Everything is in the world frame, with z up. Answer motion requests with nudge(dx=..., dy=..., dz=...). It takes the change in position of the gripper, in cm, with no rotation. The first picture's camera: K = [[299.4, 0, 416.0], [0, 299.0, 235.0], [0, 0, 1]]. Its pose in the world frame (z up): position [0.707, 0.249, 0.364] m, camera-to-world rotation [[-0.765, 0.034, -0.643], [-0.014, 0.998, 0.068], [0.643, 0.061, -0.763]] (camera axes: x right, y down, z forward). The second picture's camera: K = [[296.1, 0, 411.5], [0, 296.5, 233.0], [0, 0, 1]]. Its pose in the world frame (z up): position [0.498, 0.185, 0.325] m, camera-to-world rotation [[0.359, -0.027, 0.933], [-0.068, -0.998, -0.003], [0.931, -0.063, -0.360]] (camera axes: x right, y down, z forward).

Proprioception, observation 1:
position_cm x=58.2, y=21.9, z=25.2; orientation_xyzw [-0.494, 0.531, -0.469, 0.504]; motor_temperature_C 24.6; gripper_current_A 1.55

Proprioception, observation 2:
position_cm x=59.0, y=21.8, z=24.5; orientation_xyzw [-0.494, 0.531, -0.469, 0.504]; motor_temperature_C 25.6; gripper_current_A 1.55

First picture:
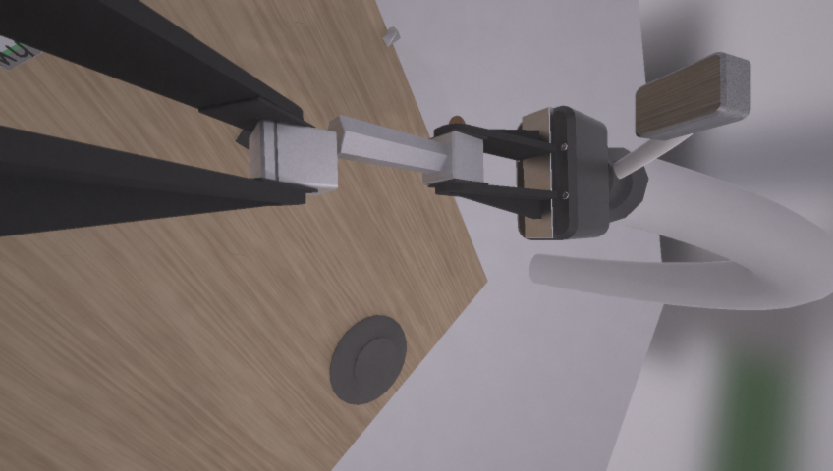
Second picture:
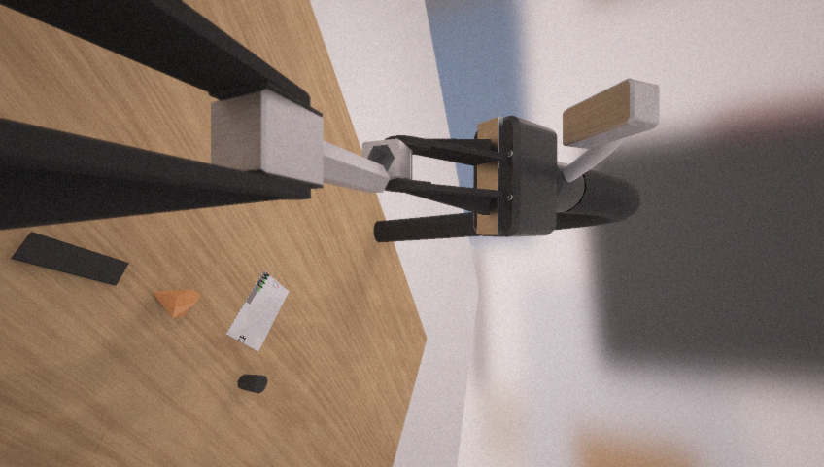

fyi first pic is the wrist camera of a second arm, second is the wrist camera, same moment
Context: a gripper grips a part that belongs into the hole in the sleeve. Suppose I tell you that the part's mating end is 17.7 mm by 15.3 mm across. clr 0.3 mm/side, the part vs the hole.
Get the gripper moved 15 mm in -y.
nudge(dx=0.0, dy=-1.5, dz=0.0)
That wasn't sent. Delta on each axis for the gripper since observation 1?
x=0.8, y=-0.1, z=-0.7
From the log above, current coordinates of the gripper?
x=59.0, y=21.8, z=24.5
